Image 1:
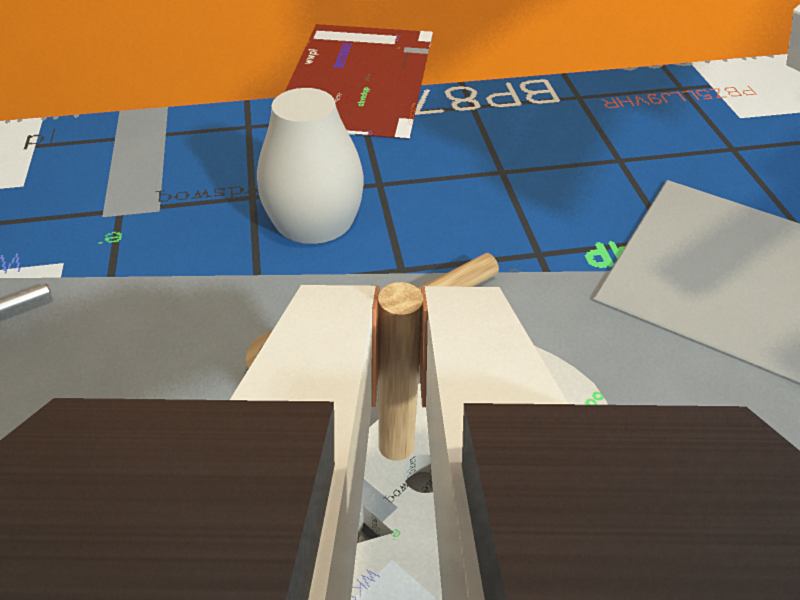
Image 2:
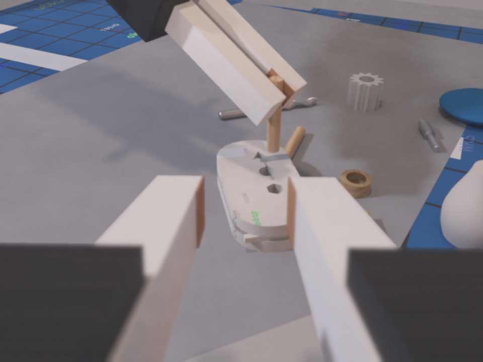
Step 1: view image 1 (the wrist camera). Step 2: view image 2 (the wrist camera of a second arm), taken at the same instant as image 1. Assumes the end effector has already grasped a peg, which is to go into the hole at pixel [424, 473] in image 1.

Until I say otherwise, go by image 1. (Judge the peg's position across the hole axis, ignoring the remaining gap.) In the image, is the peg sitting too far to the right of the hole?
No

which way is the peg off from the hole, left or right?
left

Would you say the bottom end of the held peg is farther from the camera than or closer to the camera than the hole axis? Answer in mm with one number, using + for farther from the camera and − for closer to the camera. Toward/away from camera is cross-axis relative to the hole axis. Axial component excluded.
-0.8

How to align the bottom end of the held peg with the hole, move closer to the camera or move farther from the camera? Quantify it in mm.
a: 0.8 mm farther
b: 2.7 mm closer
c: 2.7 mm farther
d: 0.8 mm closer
a
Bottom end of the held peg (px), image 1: (396, 445)
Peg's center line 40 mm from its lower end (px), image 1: (400, 309)
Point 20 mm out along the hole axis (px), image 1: (428, 418)
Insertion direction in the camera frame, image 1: [0.00, 0.70, 0.71]
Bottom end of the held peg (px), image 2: (272, 149)
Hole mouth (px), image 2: (267, 171)
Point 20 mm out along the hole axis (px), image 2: (268, 141)
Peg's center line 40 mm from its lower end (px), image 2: (275, 83)
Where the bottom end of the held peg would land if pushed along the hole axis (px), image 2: (272, 166)
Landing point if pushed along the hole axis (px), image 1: (396, 475)
